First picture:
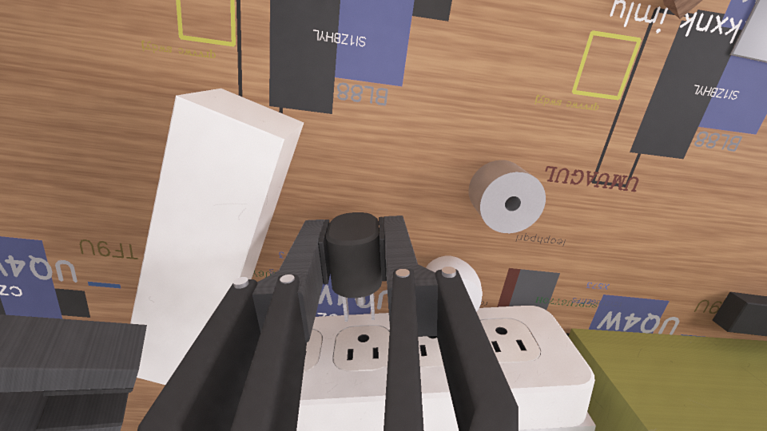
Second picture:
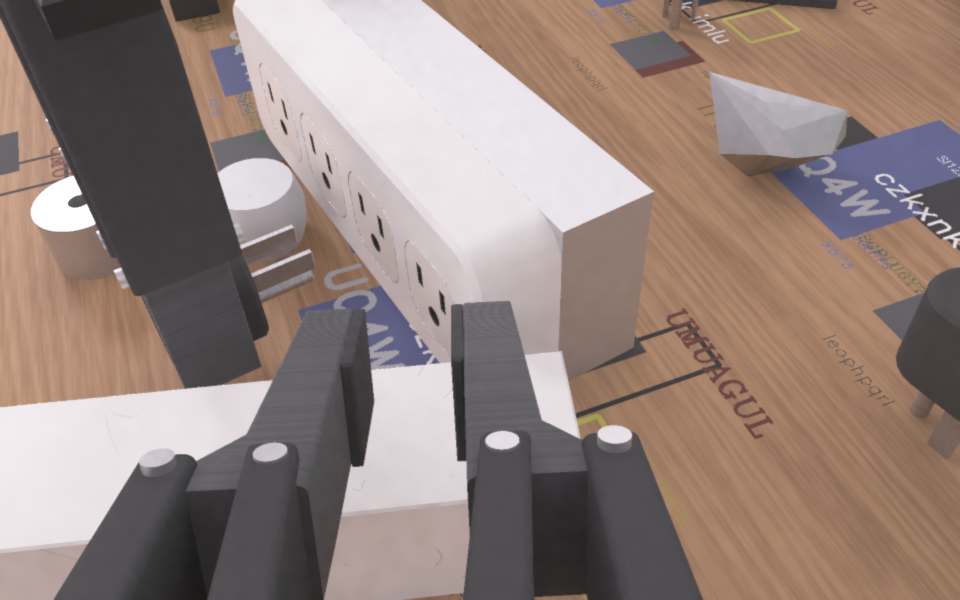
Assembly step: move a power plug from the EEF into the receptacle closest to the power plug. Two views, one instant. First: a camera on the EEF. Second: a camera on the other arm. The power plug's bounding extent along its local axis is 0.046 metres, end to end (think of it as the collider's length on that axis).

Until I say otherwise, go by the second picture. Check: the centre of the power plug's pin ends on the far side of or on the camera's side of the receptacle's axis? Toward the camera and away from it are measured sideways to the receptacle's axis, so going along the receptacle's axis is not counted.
far side

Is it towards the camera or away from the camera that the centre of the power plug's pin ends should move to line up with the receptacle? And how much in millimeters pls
towards, 0.9 mm

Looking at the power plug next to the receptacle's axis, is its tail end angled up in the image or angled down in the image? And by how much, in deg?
down, 1°

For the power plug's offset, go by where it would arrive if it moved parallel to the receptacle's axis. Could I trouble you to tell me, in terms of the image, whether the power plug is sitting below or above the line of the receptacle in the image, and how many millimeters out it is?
Below, 0.9 mm

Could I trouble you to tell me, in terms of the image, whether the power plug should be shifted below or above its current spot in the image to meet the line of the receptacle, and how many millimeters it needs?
Above, 0.9 mm

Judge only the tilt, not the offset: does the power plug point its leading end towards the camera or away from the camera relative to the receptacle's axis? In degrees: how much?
0°
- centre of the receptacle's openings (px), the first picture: x=363, y=346
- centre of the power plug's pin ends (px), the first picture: x=360, y=310
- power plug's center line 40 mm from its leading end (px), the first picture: x=353, y=237
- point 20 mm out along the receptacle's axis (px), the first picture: x=360, y=314
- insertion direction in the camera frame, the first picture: [0.04, 0.92, 0.39]
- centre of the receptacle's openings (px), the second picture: x=373, y=228
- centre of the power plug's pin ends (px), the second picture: x=307, y=258
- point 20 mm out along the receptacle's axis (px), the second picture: x=311, y=253
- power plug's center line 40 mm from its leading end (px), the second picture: x=175, y=314
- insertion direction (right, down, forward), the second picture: [0.85, -0.40, 0.34]
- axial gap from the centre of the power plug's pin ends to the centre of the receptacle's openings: 21.6 mm
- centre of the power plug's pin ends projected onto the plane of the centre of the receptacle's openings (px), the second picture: x=373, y=231
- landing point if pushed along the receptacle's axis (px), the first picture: x=363, y=344
